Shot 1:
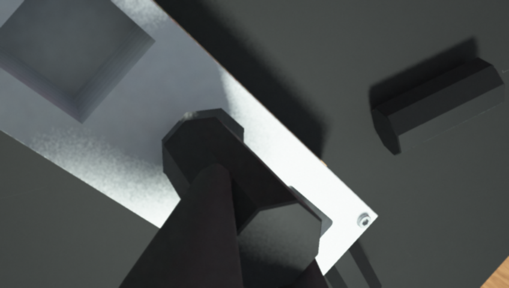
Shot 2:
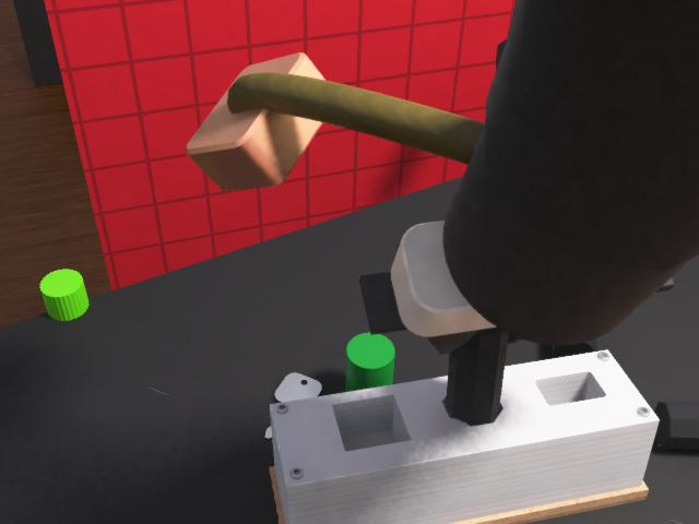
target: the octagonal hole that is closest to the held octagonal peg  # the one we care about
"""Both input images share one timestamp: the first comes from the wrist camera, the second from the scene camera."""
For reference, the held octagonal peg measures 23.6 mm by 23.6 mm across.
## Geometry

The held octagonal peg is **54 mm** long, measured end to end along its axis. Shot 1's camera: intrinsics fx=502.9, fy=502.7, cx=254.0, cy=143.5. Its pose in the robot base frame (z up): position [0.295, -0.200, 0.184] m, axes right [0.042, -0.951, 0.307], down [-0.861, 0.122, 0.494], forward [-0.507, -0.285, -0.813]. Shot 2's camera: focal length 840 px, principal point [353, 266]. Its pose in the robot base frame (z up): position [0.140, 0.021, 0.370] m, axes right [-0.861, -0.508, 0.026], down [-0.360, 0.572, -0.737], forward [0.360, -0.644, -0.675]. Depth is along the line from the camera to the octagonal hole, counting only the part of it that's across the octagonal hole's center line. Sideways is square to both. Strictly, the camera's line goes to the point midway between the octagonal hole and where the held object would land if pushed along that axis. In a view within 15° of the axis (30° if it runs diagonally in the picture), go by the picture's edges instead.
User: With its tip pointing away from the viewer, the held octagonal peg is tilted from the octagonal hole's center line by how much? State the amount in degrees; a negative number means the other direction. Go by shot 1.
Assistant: 0
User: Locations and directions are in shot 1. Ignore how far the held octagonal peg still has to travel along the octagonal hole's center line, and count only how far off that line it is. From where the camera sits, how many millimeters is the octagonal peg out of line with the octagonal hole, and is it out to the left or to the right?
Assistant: 1.5 mm, to the left
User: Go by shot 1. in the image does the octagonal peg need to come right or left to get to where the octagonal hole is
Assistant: right
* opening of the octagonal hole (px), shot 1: [204, 150]
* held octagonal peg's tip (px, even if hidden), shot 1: [200, 152]
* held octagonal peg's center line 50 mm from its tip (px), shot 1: [268, 238]
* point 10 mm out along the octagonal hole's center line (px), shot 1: [215, 163]
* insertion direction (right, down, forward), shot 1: [-0.41, -0.39, 0.83]
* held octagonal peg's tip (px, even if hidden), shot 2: [472, 406]
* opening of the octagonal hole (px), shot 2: [472, 404]
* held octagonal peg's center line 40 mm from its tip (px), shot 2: [478, 342]
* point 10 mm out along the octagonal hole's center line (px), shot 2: [474, 389]
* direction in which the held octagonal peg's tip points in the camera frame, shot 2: [0.01, 0.83, 0.56]
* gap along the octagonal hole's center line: 0.2 mm
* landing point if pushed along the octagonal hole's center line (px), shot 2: [472, 407]
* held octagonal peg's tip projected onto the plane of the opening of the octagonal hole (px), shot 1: [200, 152]
